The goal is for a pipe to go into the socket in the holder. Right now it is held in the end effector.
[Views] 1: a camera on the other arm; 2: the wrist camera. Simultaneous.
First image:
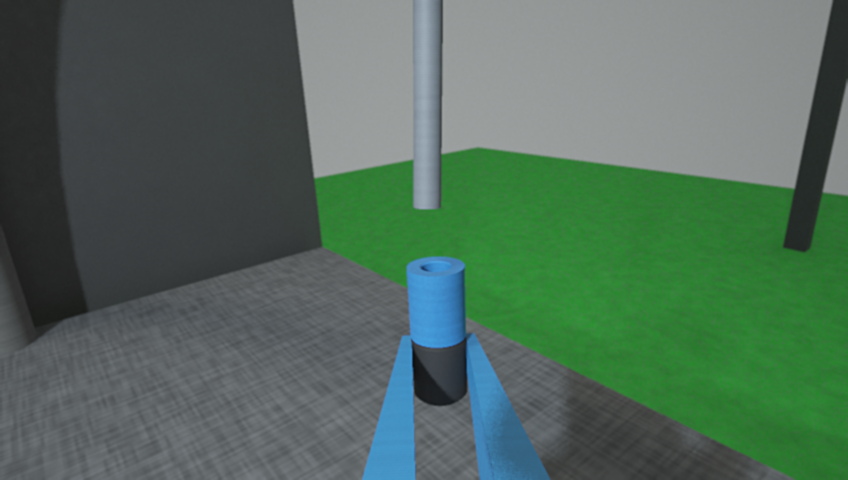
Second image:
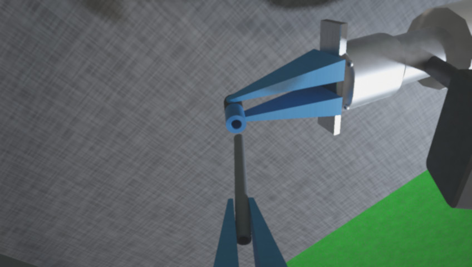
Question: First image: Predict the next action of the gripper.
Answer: Swing the pipe's tail end 2.6° left and 3.5° toward the camera, pivoting on its tip. Move the pipe 1.3 mm right. Then guide it straight in.
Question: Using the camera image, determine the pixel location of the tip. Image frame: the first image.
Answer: (427, 206)
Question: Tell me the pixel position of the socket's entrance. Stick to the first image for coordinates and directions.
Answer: (435, 266)
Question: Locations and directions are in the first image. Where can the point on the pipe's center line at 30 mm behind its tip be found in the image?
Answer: (427, 62)
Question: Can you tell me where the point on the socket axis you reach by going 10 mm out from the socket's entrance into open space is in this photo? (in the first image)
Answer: (433, 223)
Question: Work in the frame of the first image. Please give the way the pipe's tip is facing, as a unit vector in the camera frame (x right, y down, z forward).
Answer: [0.00, 0.97, 0.23]
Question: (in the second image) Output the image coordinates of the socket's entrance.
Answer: (236, 124)
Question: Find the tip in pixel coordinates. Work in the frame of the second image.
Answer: (238, 138)
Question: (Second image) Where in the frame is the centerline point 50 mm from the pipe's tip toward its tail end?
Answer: (241, 196)
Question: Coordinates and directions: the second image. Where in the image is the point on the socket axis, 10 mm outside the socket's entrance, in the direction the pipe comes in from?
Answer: (237, 132)
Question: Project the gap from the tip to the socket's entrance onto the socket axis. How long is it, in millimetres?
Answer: 14.0 mm
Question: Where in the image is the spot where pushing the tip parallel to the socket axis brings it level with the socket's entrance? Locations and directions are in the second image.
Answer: (236, 126)
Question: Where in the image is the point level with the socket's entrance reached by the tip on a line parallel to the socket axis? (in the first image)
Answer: (430, 267)
